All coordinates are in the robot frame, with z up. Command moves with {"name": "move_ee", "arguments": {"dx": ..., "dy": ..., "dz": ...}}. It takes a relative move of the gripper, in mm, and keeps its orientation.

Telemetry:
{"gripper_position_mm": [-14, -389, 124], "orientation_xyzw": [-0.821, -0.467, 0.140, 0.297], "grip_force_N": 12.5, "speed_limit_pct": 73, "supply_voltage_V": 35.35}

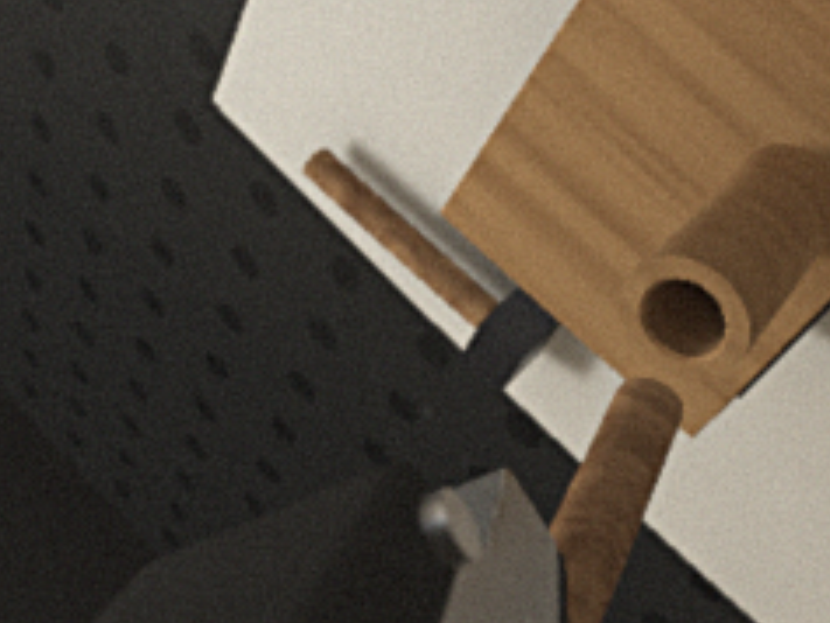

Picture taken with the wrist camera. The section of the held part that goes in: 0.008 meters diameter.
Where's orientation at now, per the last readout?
[-0.821, -0.467, 0.140, 0.297]
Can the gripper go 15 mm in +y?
{"name": "move_ee", "arguments": {"dx": 0, "dy": 15, "dz": 0}}
